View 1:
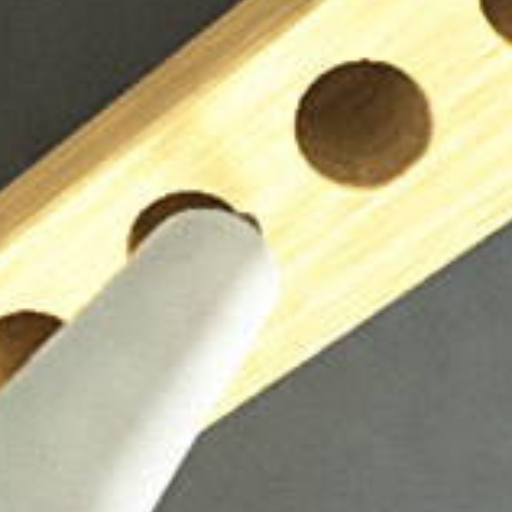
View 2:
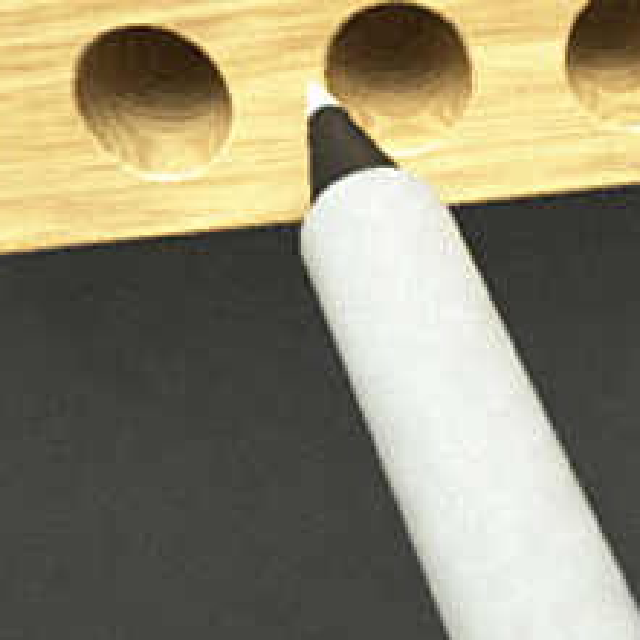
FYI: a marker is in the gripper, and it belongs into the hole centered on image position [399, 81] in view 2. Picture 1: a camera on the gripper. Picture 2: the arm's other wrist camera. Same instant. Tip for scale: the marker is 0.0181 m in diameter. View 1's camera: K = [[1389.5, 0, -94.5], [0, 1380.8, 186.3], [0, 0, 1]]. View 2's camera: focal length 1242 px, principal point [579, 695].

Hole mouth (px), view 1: [188, 251]
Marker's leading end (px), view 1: [252, 216]
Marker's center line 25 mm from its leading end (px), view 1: [214, 266]
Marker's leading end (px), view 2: [313, 89]
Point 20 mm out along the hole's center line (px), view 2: [412, 160]
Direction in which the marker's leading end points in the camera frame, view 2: [-0.36, -0.82, 0.44]
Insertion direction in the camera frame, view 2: [-0.16, -0.78, 0.61]
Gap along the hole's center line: 1.9 mm
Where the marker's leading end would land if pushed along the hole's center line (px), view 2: [312, 81]
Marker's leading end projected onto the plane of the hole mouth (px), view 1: [252, 212]

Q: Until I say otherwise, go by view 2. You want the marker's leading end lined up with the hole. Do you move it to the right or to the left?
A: Right

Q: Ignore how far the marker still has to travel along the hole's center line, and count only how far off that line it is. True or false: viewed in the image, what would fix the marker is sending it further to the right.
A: True

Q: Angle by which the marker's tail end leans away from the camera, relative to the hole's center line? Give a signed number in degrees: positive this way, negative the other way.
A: 9

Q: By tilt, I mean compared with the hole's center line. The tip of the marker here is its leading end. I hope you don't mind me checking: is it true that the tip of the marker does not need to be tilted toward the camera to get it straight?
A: Yes

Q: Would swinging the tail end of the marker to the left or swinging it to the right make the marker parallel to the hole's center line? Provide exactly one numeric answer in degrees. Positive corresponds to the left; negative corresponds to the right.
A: 12

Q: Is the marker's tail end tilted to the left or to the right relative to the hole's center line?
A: Right

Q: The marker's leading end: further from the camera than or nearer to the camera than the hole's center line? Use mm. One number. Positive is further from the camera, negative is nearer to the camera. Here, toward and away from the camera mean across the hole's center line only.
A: -0.4
